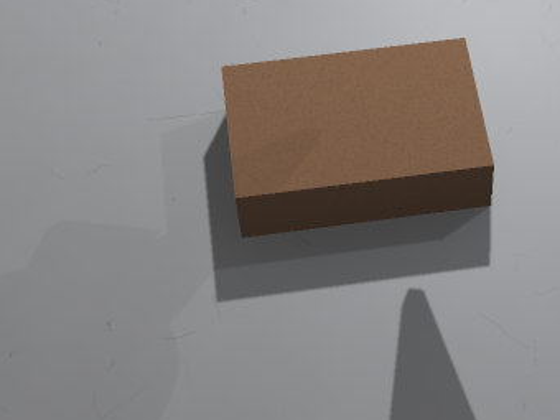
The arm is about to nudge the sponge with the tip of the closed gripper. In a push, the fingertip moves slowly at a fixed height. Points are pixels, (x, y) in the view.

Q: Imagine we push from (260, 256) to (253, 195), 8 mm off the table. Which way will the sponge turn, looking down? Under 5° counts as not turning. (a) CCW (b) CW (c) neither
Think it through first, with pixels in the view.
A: In the view, it goes mostly up.
The center of mass is at (355, 135). Projected to the push's height, it's at (356, 145).
The push's line passes left of the center of mass.
Pushing up, left of the center of mass, turns it clockwise.
Answer: b
